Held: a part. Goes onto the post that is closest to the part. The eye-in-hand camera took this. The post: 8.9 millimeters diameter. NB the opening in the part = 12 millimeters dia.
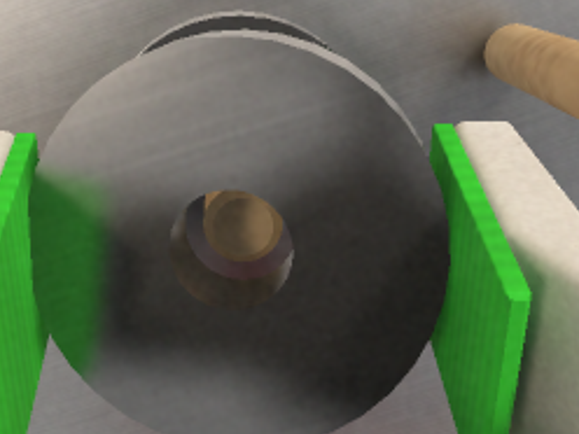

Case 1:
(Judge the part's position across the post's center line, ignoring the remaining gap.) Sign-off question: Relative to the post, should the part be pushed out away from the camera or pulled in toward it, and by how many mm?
Out away from the camera, 1.7 mm
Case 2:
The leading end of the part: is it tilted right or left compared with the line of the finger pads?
Right
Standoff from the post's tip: 4.6 mm
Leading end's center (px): x=241, y=225
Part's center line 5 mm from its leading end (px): x=235, y=238
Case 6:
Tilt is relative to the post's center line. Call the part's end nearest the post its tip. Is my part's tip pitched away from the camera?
Yes.
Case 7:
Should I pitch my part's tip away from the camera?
No.
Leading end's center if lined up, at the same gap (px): x=244, y=239
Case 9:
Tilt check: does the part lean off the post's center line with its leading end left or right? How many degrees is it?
7.4 degrees right
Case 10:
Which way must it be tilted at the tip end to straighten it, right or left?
left
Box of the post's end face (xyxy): [213, 197, 273, 255]
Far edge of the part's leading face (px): x=253, y=408
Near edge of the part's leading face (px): x=227, y=30
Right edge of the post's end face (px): x=273, y=224
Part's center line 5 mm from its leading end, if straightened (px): x=242, y=239
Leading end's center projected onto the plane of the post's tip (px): x=240, y=212
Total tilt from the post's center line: 7.7 degrees
